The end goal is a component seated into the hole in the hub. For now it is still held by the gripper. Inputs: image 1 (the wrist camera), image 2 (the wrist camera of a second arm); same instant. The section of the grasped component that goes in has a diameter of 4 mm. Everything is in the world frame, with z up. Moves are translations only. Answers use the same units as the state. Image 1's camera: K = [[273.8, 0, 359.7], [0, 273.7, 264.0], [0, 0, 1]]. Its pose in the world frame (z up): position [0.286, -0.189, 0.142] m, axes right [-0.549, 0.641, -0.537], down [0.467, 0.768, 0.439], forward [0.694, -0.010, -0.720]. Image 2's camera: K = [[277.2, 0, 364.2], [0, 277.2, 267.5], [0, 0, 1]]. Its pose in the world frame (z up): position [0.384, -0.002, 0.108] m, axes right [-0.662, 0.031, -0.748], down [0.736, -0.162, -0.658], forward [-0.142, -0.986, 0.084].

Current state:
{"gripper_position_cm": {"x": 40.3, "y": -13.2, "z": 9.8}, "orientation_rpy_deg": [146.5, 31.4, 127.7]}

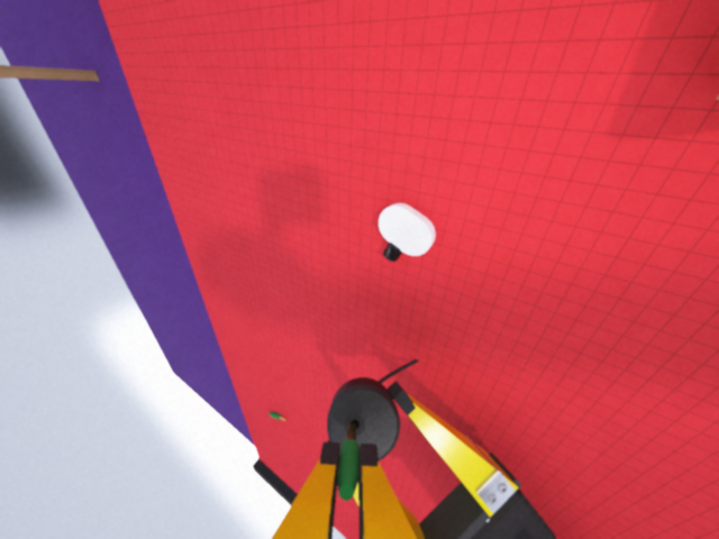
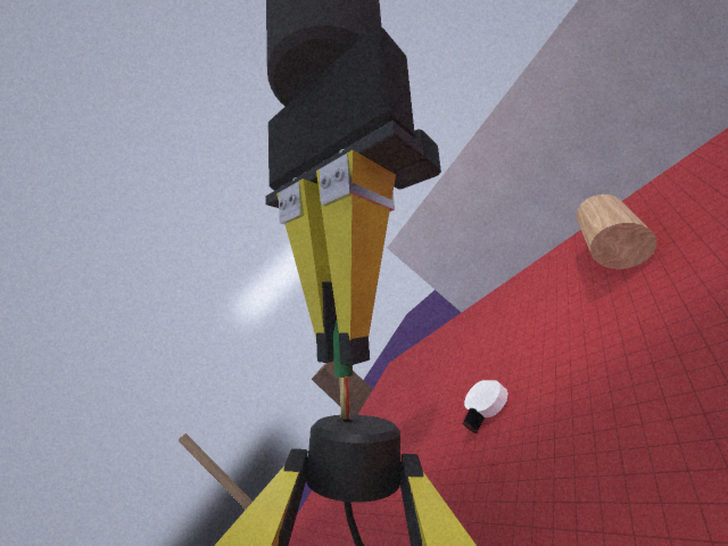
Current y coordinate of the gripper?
-13.2 cm
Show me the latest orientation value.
[146.5, 31.4, 127.7]
